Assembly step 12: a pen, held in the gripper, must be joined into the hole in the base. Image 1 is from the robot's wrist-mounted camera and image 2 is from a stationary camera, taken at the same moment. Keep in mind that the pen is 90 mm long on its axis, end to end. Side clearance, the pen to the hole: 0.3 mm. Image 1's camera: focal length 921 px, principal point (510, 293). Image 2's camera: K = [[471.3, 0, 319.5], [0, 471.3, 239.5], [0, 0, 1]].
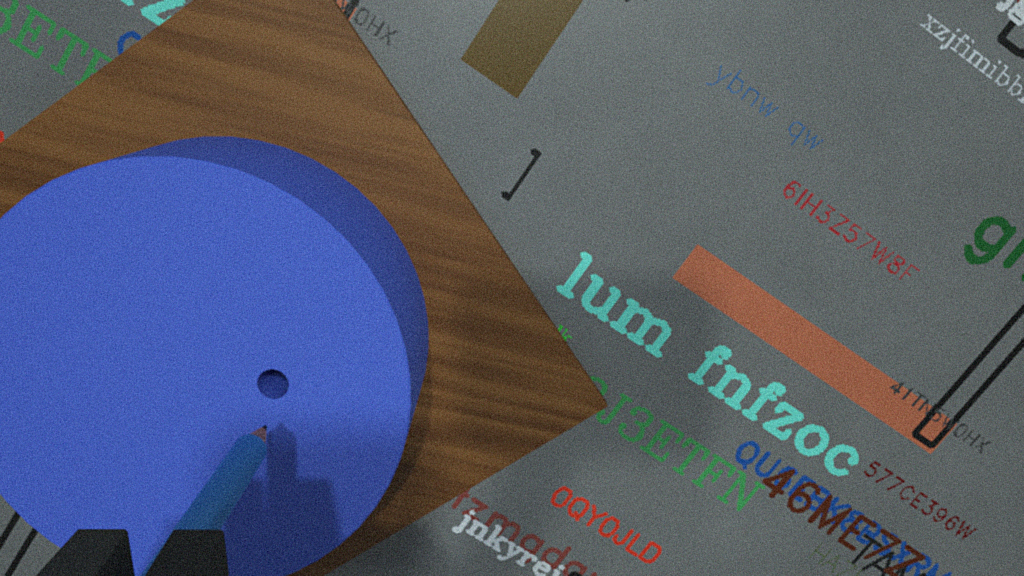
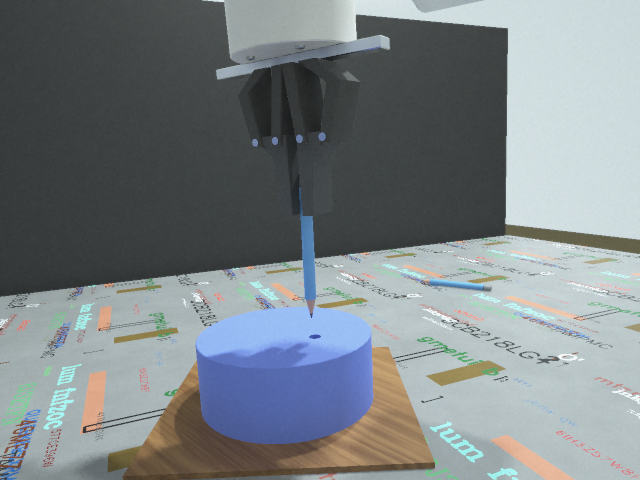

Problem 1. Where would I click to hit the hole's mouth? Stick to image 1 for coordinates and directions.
(272, 384)

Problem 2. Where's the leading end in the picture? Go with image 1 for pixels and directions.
(265, 426)

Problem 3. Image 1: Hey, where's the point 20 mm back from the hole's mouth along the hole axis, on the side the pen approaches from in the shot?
(249, 416)

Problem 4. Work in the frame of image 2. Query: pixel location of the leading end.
(311, 317)

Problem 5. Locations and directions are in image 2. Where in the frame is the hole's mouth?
(314, 336)

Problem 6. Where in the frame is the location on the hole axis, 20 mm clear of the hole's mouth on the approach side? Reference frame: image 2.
(313, 306)

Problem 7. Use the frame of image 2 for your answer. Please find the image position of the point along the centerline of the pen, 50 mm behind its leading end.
(307, 238)

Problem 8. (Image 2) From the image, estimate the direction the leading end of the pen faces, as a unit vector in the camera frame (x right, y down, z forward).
[0.05, 0.99, 0.15]

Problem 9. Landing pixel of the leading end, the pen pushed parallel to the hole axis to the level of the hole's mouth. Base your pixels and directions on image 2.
(312, 339)

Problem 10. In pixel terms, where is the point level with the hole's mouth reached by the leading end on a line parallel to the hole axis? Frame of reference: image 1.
(281, 403)

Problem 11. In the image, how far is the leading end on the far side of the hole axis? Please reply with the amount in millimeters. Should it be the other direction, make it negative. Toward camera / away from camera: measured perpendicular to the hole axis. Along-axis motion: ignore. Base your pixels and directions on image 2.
-5

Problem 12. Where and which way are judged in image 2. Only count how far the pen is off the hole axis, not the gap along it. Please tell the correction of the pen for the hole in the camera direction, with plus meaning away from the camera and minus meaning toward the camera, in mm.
+5 mm

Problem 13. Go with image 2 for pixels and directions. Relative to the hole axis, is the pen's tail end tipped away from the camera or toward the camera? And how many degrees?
0°

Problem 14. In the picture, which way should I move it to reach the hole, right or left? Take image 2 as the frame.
right

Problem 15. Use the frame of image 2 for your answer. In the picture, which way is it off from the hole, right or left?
left

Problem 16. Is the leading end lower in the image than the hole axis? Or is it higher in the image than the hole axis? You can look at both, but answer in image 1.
lower

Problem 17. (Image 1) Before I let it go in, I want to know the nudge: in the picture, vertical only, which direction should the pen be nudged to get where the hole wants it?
Up
